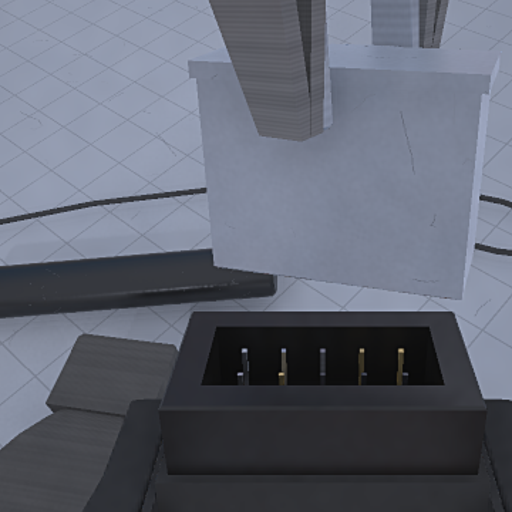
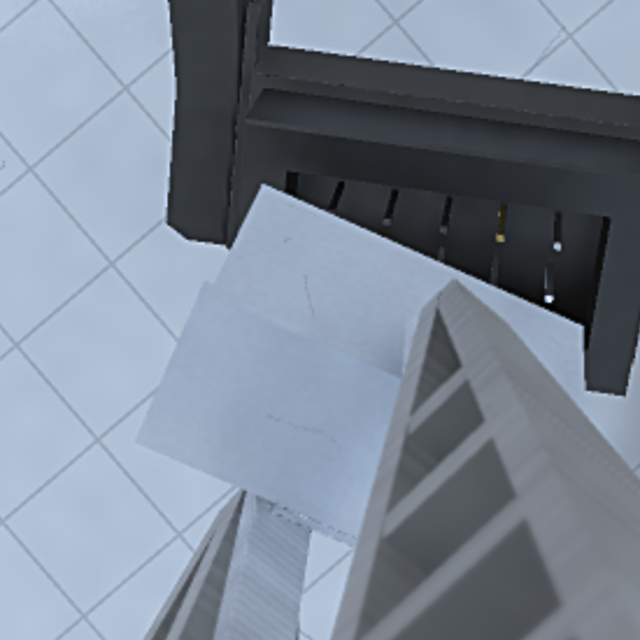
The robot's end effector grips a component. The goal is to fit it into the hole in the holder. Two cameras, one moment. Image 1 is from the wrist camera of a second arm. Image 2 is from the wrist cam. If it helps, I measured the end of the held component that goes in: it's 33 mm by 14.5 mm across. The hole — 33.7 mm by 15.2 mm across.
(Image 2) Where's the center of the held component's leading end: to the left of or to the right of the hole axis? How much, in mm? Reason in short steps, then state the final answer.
Leading end at (392, 317), hole at (438, 261)
Gap along the axis ≈ 15.6 mm
Pushed straight in, it lands at (407, 257)
Its miss has a component of 31.2 px left
Scale that way ≈ 9.58 px/mm
Offset = 31.2 / 9.58 = 3.3 mm
=> 3.3 mm left
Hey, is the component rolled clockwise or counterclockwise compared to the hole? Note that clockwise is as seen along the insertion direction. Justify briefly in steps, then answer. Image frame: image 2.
Across its leading end, its midline runs from (234, 247) to (548, 386)
Matched to the hole, that would run from (223, 293) to (564, 341)
So it's rolled about 17° clockwise
=> Clockwise
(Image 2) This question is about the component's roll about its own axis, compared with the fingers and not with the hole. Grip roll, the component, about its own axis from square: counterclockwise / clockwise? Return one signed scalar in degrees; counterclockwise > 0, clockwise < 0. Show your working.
Across its leading end, its midline runs from (234, 247) to (548, 386)
Square in the fingers, that would run from (262, 205) to (518, 425)
So it's rolled about 18° counterclockwise
=> 18
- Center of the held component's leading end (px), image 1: (346, 259)
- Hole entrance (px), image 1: (322, 353)
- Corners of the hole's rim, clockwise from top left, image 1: (216, 326), (429, 326), (444, 385), (200, 385)
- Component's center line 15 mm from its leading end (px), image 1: (347, 154)
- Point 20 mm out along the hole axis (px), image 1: (322, 230)
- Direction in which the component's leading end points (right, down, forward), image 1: [0.01, 0.89, 0.46]
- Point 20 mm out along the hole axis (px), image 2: (422, 341)
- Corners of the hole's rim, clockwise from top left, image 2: (286, 170), (611, 217), (587, 350), (273, 304)
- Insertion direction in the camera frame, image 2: [0.11, -0.37, 0.92]
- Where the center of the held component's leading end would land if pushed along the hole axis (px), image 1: (344, 353)
